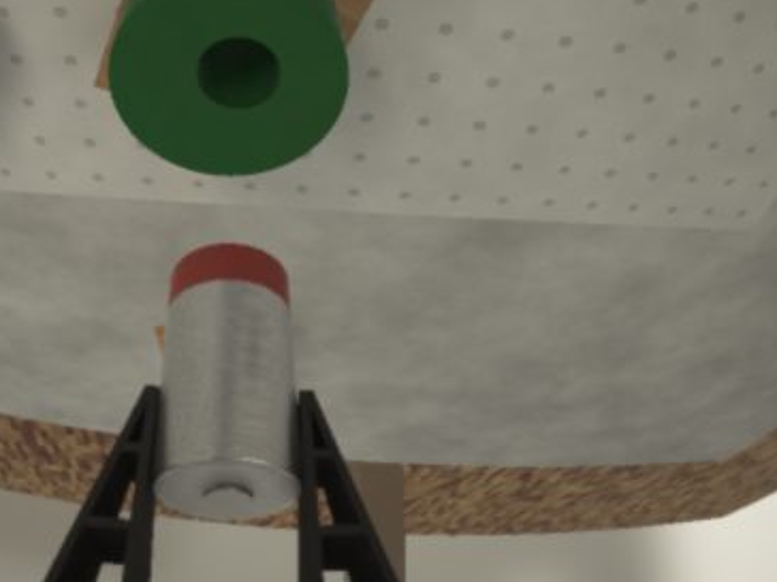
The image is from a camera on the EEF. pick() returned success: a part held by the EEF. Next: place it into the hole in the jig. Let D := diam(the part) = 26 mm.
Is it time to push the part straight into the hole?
Yes. It's lined up and straight, so guide it straight in.
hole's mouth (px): [238, 74]
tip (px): [229, 284]
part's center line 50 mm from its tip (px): [227, 493]
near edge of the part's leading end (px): [231, 241]
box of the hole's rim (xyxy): [196, 36, 280, 108]
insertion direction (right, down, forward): [-0.01, -0.64, 0.77]
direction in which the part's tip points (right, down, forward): [-0.03, -0.63, 0.78]
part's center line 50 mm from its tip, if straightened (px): [222, 495]
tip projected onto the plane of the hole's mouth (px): [238, 74]
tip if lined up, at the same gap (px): [229, 284]
